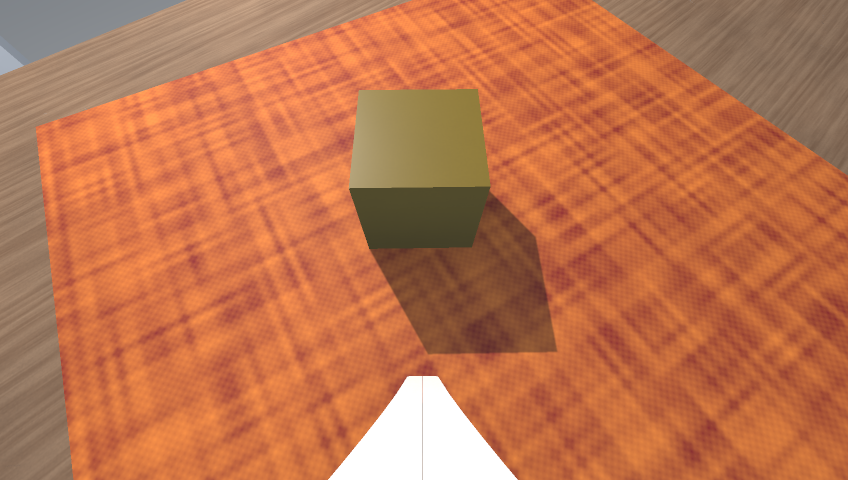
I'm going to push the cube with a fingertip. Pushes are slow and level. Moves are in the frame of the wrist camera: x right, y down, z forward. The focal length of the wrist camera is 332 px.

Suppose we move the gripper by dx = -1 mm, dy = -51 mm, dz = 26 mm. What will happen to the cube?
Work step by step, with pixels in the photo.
The push goes from [422, 379] to [419, 225].
In the photo, it goes mostly up.
The center of mass is at [419, 174]. Projected to the push's height, it's at [419, 195].
The push's line passes through the center of mass.
Pushing up, through the center of mass, slides it with almost no turn.
Answer: It slides along with almost no turn.
